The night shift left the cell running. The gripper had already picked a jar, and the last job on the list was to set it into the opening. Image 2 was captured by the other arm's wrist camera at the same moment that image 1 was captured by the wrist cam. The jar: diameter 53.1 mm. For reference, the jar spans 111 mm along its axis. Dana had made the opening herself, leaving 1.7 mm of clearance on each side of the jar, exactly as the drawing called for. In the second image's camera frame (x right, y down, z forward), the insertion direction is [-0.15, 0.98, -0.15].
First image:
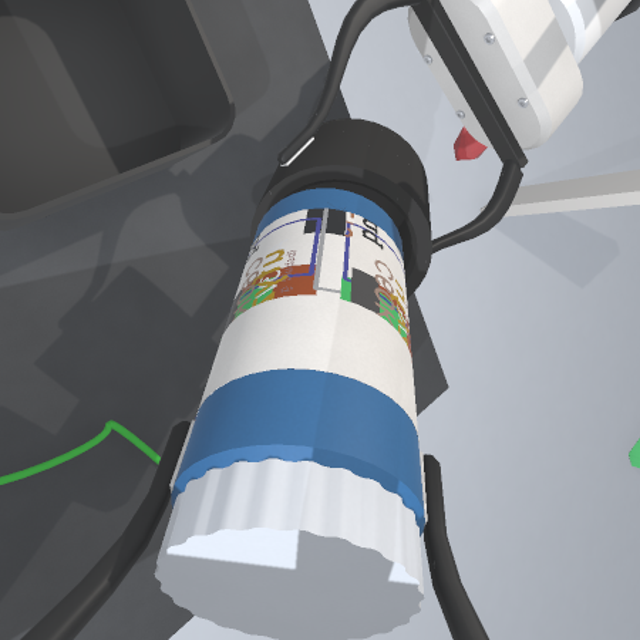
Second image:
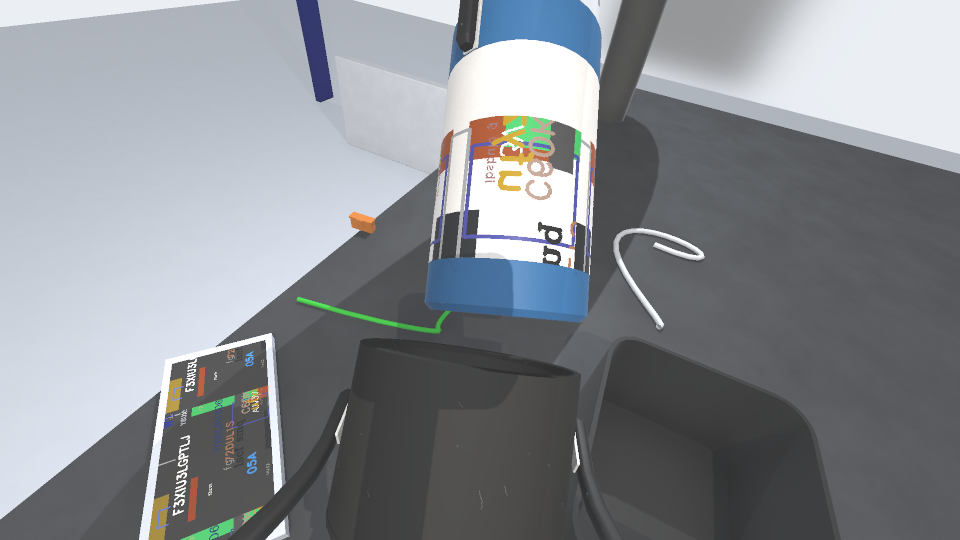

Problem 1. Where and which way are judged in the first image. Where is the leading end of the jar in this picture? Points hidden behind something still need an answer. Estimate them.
(328, 250)
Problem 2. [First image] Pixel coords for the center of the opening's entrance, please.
(339, 249)
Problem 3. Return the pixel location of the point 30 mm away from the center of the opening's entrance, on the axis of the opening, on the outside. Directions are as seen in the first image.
(330, 297)
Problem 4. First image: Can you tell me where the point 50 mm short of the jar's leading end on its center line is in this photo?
(316, 353)
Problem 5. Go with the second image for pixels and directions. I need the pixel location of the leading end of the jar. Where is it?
(504, 315)
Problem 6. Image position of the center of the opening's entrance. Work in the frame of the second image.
(470, 355)
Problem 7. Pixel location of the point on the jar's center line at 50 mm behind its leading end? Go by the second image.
(515, 172)
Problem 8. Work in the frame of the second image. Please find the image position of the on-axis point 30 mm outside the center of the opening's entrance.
(484, 267)
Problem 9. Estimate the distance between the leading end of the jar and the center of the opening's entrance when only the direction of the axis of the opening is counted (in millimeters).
14.6 mm
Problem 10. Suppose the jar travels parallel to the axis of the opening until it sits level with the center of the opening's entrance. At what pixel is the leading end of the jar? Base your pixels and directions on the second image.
(497, 360)
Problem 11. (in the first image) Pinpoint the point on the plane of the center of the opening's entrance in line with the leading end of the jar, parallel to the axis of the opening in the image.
(333, 229)
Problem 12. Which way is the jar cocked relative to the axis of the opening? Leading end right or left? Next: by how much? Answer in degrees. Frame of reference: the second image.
right, 3.6 degrees
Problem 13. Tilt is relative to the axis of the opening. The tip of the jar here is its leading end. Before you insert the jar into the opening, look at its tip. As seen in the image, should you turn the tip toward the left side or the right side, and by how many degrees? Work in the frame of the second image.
The left side, 3.6 degrees
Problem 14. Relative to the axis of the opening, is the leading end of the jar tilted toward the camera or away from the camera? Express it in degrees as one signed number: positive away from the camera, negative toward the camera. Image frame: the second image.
1.5
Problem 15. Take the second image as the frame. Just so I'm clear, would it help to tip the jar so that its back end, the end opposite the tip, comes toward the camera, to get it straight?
No
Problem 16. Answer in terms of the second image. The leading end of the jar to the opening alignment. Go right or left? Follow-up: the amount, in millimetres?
left, 9.0 mm
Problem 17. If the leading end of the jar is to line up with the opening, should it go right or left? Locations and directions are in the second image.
left
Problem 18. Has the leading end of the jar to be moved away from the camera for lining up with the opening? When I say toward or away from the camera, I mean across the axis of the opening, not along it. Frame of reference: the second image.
yes
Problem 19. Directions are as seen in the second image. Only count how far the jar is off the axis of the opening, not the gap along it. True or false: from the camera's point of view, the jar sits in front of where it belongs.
True
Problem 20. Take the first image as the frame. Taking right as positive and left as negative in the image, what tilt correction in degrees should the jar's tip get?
3.6°
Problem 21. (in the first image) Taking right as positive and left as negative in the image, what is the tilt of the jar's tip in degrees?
-3.6°
